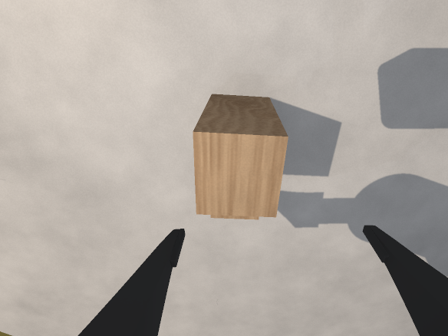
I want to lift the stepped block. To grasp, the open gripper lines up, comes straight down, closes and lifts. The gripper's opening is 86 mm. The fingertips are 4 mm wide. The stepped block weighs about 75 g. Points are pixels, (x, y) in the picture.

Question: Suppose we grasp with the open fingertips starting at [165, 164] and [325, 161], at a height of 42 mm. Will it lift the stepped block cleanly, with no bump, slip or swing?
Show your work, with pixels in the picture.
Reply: Way in: clear.
The fingers overlap it by 31 mm from their tips.
Width at the pads: 36 mm
Once gripped, the pads press on it head-on.
Weight: about 75 g
Center of mass: [238, 155], 1 mm horizontally from the middle of where it's gripped
The pads can hold that.
Answer: Yes
